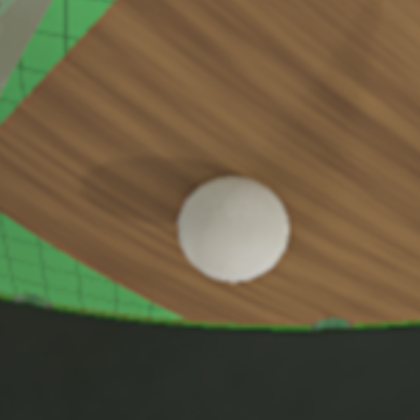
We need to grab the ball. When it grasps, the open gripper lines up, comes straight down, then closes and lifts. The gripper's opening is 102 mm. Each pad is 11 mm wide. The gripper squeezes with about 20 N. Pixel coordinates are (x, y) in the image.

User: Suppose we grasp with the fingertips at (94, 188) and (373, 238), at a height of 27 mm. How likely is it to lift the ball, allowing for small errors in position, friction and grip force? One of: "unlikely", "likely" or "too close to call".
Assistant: too close to call
